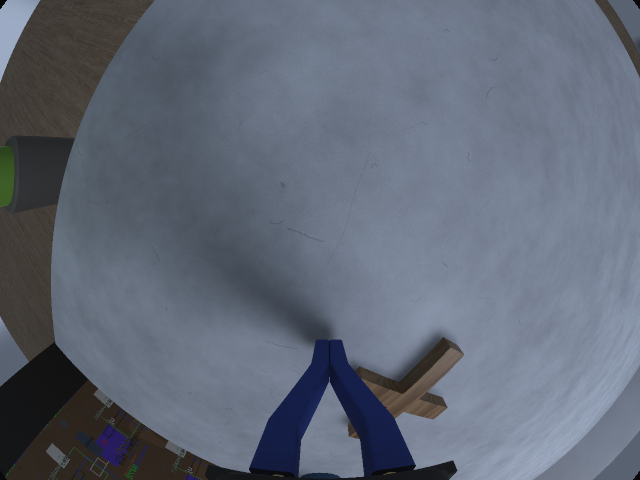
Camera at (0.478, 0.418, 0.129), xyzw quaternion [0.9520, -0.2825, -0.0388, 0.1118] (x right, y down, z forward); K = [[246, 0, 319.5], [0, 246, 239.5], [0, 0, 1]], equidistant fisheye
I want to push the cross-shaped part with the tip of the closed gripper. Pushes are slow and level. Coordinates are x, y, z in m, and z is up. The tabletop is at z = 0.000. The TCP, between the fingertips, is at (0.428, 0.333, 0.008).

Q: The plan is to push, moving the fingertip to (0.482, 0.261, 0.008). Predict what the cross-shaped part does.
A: It slides, and turns clockwise by about 25° (seen from above).
